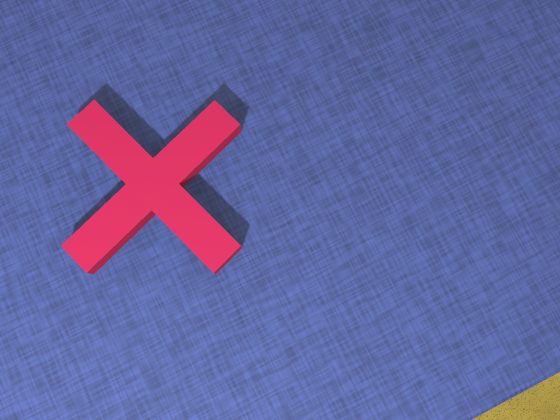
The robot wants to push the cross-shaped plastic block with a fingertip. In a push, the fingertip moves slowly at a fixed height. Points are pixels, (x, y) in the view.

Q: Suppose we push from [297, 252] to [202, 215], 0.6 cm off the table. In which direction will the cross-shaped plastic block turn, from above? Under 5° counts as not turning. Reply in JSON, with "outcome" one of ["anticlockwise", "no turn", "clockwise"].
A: {"outcome": "clockwise"}
